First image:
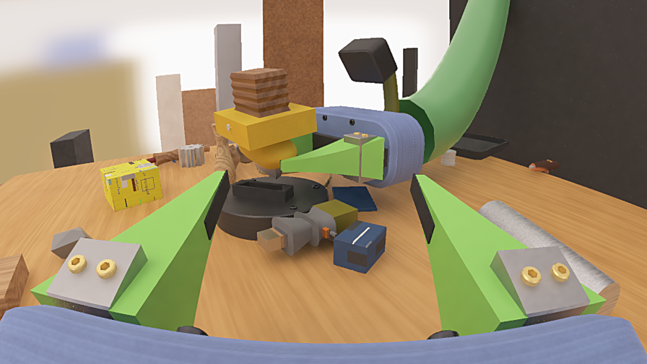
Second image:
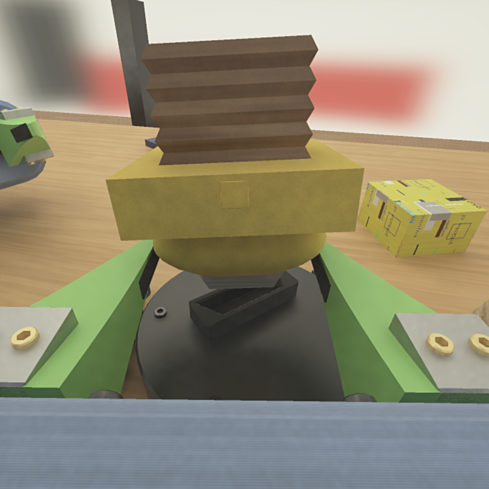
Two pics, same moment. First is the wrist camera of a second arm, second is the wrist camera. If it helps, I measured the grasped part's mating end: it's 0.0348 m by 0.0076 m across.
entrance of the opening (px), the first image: (262, 185)
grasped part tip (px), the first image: (269, 172)
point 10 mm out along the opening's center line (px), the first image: (261, 172)
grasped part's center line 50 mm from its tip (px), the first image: (260, 104)
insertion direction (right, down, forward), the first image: [0.00, 0.95, 0.31]
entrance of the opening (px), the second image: (246, 291)
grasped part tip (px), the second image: (241, 283)
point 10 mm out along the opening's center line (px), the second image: (247, 272)
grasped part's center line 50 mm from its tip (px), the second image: (234, 140)
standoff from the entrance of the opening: 9 mm
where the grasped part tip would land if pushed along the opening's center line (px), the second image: (240, 301)
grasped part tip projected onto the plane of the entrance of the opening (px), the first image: (270, 184)
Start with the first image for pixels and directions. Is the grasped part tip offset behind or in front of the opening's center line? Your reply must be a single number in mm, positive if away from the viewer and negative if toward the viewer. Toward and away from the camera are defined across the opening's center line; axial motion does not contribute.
1
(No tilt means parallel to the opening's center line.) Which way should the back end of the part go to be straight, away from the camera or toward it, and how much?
Away from the camera, 6.7 degrees.
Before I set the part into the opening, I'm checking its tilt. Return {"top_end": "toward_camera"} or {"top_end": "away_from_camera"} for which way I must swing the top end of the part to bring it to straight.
{"top_end": "away_from_camera"}
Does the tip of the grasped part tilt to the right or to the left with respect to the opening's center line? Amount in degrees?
right, 4.9 degrees
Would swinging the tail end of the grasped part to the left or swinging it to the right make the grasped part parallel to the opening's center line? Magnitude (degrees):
right, 4.9 degrees
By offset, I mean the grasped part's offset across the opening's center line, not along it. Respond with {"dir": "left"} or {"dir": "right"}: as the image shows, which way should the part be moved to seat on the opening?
{"dir": "left"}
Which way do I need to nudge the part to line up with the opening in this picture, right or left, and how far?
Left, 6 mm
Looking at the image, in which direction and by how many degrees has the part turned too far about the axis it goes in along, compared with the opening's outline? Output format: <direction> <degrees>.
clockwise 33.9
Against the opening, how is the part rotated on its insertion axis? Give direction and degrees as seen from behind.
Clockwise 33.9°
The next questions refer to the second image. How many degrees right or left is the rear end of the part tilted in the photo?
4.1° left.
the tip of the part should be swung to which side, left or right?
left
